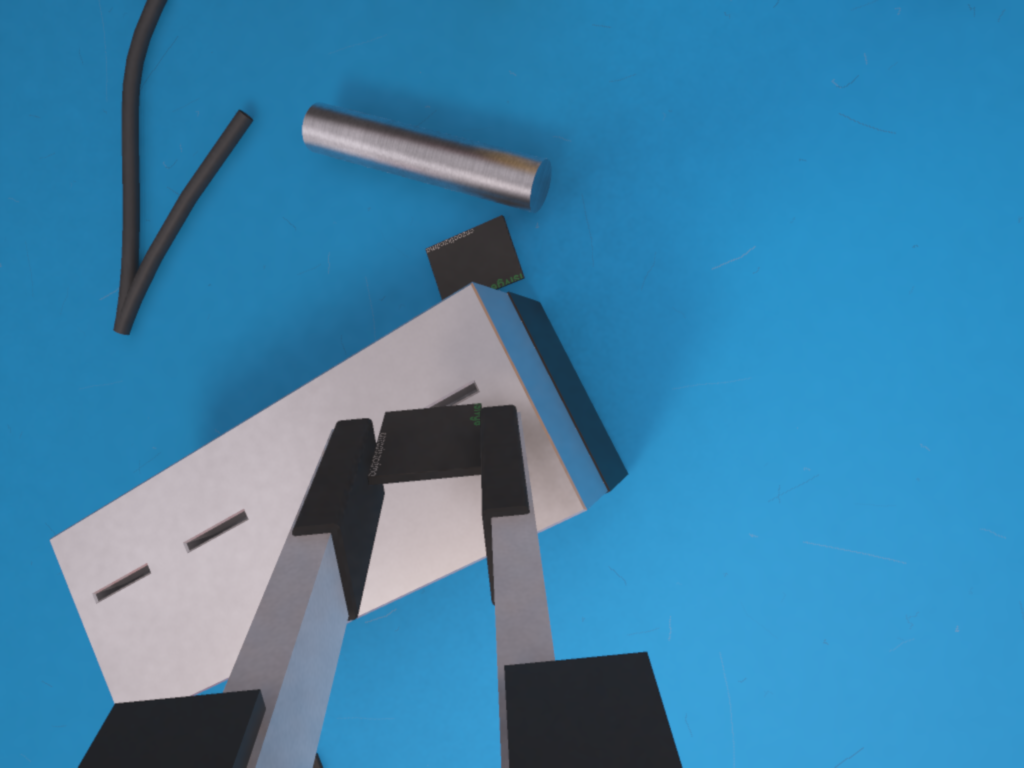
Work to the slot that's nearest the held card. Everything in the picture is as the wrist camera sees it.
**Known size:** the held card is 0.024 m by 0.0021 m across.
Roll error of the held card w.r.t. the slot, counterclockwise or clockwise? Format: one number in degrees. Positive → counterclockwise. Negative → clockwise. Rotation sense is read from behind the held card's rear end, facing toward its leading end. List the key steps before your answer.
Across its leading end, its midline runs from [385, 415] to [481, 406]
Matched to the slot, that would run from [393, 433] to [474, 387]
So it's rolled about 26° clockwise
Final answer: -26

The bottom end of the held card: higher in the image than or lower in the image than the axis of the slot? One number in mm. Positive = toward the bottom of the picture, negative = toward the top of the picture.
0.7

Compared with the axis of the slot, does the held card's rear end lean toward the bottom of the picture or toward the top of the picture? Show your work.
Leading end at [433, 410]
30 mm back along its center line: [426, 471]
If it were straight, that would be at [374, 418]
The difference has a component of 59.1 px toward the bottom of the picture
At about 4.79 px/mm, that's 59.1 / 4.79 = 12.3 mm
Its rear end leans asin(12.3 / 30) = 24° that way, so its leading end points toward the top of the picture
Final answer: Down

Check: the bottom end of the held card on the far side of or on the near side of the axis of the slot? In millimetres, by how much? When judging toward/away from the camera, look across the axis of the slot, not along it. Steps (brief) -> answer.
Leading end at [433, 410], slot at [437, 407]
Gap along the axis ≈ 13.4 mm
Pushed straight in, it lands at [454, 407]
Its miss has a component of 16.7 px to the near side
Scale that way ≈ 3.44 px/mm
Offset = 16.7 / 3.44 = 4.9 mm
Final answer: Near side, 4.9 mm

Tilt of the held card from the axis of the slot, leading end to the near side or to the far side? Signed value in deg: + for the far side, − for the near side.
18

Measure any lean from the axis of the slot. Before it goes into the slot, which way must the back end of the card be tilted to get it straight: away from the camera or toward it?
The back end must be tilted 18° away from the camera.

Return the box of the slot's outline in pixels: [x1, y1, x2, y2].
[399, 382, 477, 431]
